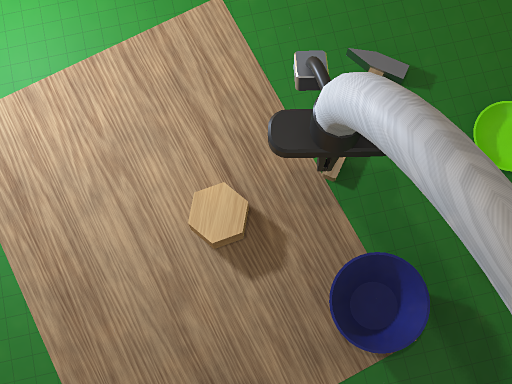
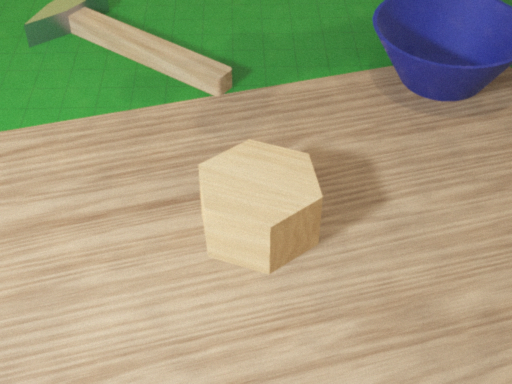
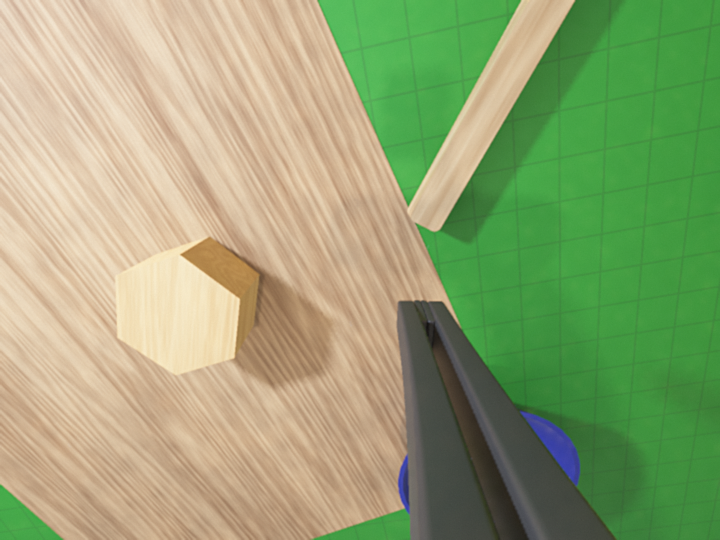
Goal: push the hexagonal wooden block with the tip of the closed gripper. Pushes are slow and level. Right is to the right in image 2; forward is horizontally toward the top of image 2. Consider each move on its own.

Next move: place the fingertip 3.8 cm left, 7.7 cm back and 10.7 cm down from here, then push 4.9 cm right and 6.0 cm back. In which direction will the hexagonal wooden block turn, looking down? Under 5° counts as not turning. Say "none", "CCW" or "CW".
none

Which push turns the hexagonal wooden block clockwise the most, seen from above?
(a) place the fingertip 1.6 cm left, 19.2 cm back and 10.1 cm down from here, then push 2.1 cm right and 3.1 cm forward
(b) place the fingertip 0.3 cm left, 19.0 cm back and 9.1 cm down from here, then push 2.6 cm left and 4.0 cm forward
(b)

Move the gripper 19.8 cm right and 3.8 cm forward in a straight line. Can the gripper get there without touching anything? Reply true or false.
true

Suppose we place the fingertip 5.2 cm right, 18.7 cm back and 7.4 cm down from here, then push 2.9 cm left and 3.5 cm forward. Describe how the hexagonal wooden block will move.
It slides along with almost no turn.

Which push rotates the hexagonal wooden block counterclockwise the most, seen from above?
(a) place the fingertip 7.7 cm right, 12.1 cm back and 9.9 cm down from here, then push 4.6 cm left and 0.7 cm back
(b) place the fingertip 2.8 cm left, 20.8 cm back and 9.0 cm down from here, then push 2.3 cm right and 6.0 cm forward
(a)
